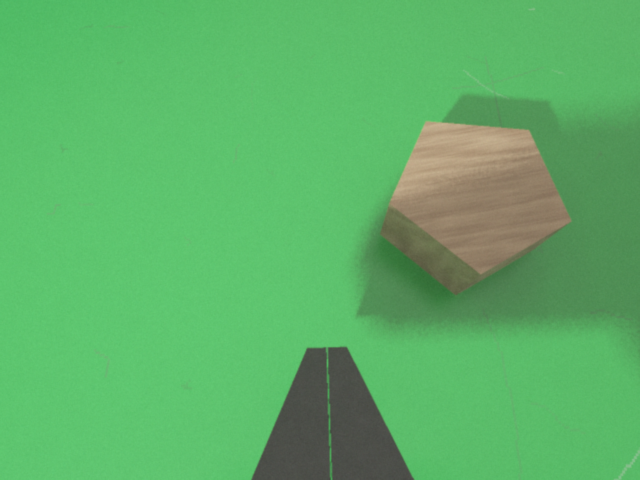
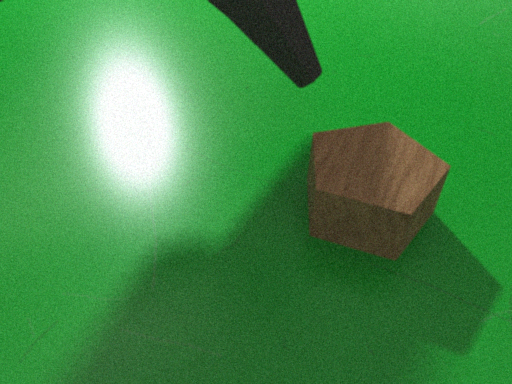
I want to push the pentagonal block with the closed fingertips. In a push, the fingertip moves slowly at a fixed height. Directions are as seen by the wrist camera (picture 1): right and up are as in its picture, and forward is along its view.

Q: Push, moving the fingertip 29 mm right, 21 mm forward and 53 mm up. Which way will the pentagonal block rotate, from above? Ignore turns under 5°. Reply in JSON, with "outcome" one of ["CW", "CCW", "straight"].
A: {"outcome": "CW"}
